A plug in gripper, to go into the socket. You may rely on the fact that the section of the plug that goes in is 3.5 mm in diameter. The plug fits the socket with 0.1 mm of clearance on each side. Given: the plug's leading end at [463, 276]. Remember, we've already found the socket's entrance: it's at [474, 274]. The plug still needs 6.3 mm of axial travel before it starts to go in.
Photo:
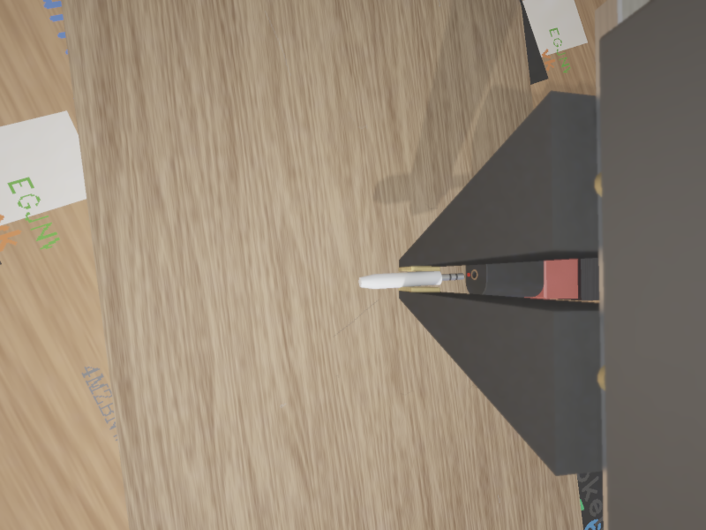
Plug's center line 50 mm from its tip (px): [370, 281]
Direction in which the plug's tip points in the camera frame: [0.96, -0.04, 0.26]
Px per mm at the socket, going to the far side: 1.2
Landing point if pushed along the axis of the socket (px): [473, 276]
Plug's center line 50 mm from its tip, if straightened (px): [372, 275]
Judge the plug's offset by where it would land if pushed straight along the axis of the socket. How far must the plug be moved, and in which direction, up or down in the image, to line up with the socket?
1 mm up
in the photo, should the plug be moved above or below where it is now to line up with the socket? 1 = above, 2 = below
1
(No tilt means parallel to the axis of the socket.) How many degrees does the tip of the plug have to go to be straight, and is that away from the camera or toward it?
4°, away from the camera
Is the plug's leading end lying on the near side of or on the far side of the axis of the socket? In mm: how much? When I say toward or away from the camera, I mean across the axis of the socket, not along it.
Far side, 1 mm
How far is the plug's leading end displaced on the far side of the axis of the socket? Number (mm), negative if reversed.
1
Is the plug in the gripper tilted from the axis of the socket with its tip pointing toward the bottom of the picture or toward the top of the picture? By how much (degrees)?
Up, 3°
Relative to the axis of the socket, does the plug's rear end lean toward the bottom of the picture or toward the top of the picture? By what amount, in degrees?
Down, 3°
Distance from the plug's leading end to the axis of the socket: 1 mm
